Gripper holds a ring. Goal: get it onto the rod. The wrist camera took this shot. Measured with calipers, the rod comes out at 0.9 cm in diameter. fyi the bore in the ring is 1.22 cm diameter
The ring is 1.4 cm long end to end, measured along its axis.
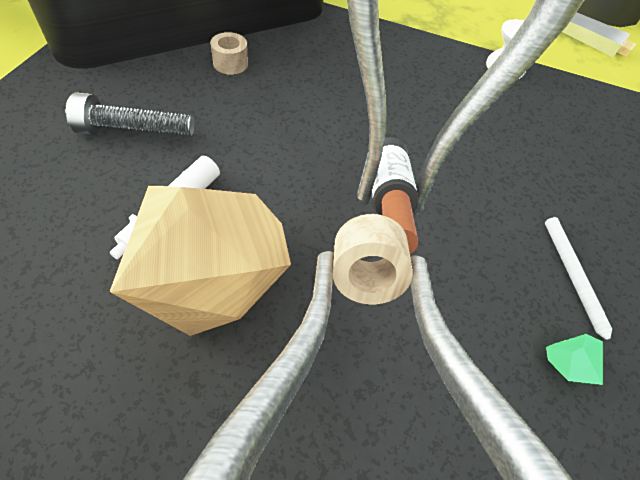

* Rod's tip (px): [401, 243]
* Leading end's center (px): [370, 244]
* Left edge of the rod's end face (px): [385, 244]
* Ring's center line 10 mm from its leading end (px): [371, 266]
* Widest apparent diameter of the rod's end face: 33 px
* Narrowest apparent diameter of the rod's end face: 26 px
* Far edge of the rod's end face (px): [402, 255]
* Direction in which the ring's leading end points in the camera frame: [0.07, -0.57, 0.82]
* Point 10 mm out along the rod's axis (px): [405, 265]
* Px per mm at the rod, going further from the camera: 2.9
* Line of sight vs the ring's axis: 35°
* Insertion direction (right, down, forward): [0.07, -0.57, 0.82]
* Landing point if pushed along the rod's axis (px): [370, 244]
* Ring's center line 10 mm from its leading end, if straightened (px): [371, 266]
